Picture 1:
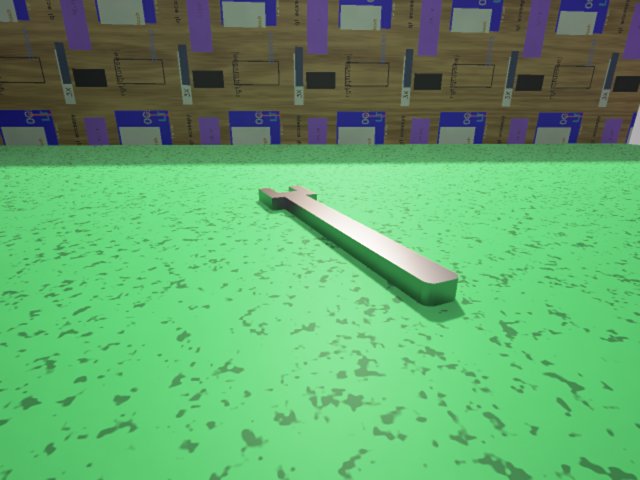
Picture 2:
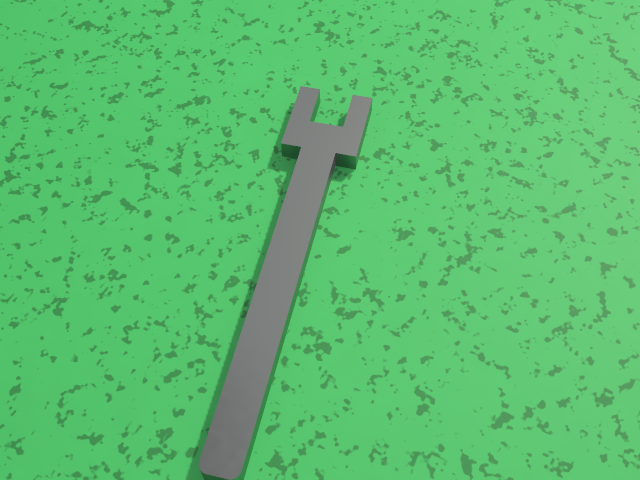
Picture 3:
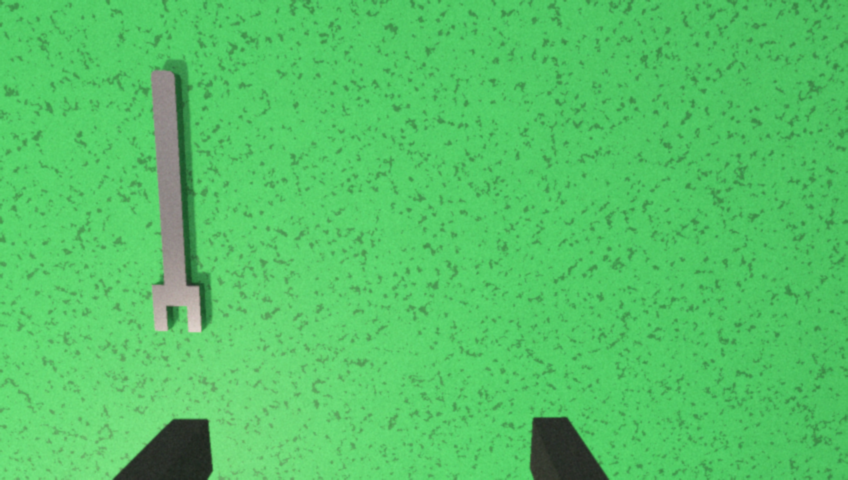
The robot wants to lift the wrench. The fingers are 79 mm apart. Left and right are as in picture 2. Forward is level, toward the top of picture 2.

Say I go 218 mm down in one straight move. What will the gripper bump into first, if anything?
The table
